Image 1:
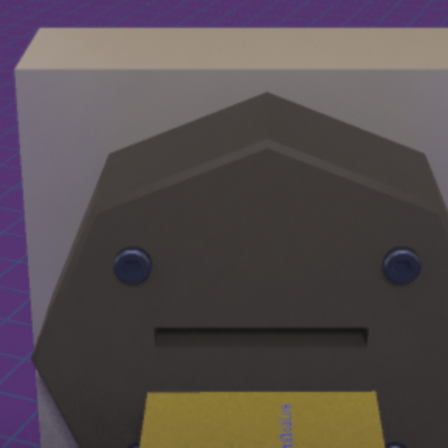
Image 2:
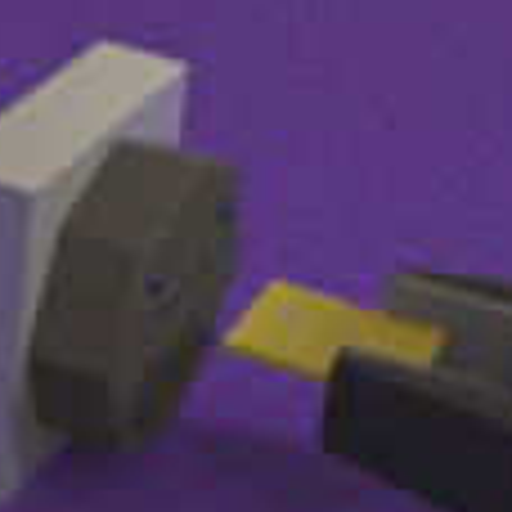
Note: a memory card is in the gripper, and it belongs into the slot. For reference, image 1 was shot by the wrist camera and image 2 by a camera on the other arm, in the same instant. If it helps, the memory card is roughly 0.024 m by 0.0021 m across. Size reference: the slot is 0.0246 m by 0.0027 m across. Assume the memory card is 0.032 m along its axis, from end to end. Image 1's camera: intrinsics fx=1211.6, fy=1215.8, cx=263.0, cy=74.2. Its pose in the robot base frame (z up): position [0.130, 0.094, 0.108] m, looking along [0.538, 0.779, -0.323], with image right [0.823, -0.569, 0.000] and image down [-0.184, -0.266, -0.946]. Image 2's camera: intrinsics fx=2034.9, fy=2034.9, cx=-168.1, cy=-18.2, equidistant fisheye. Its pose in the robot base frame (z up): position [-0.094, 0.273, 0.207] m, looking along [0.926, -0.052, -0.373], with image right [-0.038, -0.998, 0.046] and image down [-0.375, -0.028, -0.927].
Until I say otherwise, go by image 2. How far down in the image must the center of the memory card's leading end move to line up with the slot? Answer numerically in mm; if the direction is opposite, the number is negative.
-0.1
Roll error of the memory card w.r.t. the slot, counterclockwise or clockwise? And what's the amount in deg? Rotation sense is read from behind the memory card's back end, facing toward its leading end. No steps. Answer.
0°
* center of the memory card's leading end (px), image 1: (261, 399)
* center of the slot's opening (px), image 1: (261, 337)
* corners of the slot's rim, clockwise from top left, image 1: (154, 327), (368, 327), (367, 347), (154, 347)
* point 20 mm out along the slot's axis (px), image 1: (260, 443)
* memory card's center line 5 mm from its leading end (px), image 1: (261, 427)
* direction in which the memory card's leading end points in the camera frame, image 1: [-0.01, -0.32, 0.95]
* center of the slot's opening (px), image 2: (182, 293)
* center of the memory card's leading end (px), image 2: (247, 314)
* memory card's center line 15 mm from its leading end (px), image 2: (330, 340)
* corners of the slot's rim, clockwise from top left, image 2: (211, 257), (209, 270), (151, 331), (153, 317)
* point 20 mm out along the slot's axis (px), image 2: (290, 327)
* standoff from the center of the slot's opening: 12.2 mm
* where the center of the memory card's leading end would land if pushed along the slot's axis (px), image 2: (182, 293)
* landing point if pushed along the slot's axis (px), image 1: (261, 338)
